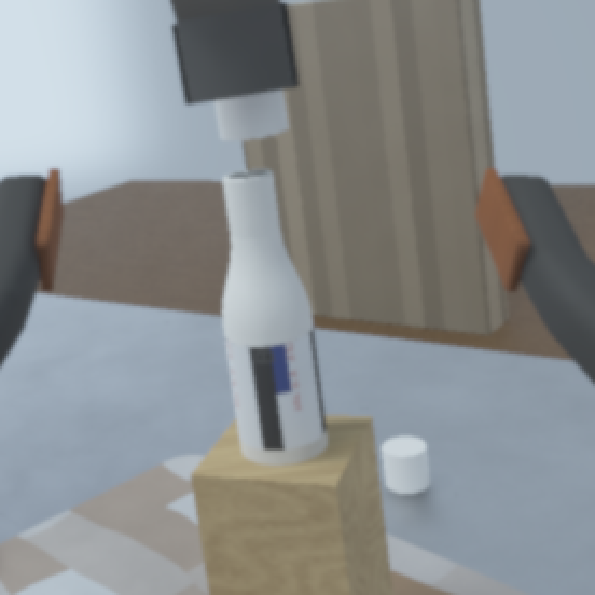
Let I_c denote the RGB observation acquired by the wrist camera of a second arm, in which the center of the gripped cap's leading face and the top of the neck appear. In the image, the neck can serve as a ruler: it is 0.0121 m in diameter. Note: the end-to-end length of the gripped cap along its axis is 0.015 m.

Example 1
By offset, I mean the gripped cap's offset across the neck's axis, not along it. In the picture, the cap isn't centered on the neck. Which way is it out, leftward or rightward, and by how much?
Rightward, 3.1 mm
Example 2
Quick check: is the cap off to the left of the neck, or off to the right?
It's off to the right.
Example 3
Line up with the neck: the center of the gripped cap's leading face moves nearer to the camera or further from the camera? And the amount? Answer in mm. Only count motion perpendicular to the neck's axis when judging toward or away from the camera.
Hard to tell from this view: somewhere between 6.0 mm nearer and 7.0 mm further. A closer look or another angle would help.
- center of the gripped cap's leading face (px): (254, 133)
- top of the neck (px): (247, 174)
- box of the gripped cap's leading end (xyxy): [221, 126, 288, 141]
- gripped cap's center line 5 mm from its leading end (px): (251, 113)
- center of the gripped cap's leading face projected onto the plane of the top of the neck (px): (259, 172)
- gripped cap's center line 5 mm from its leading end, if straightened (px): (251, 113)
